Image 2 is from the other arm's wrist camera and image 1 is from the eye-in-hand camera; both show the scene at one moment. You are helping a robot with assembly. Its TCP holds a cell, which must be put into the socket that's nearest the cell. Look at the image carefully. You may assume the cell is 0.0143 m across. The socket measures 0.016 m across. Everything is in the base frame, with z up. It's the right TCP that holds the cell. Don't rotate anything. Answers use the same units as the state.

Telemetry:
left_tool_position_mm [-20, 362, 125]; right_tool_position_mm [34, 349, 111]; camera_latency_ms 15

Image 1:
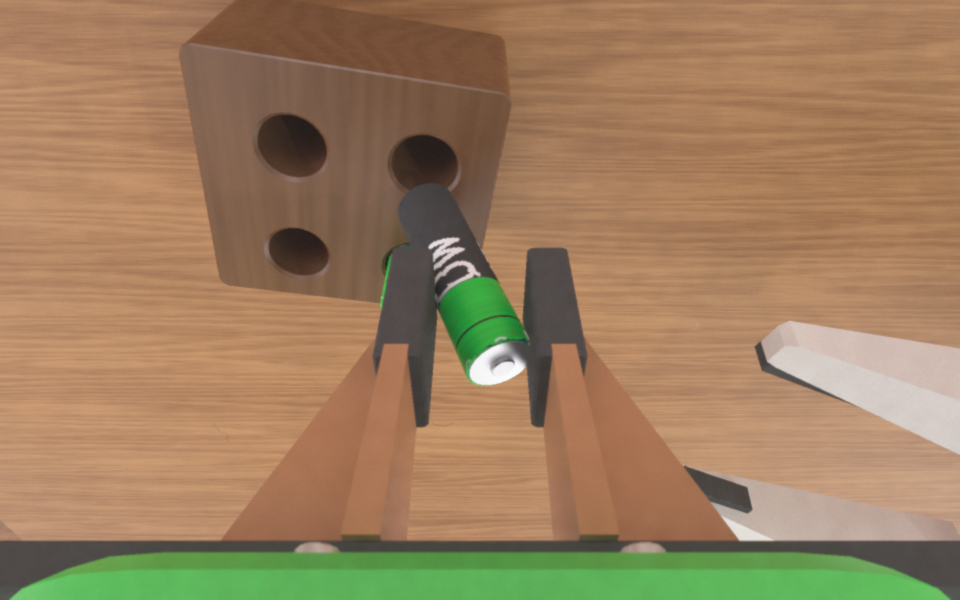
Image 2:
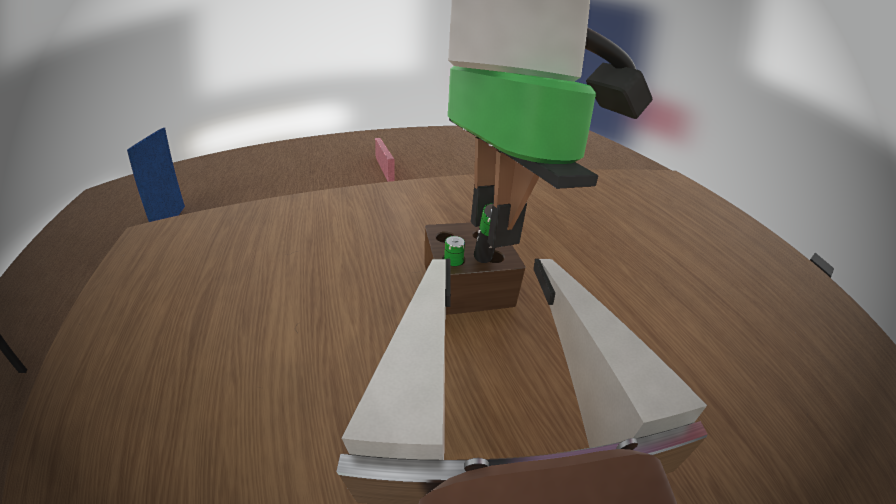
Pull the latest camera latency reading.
15 ms
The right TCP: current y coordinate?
349 mm
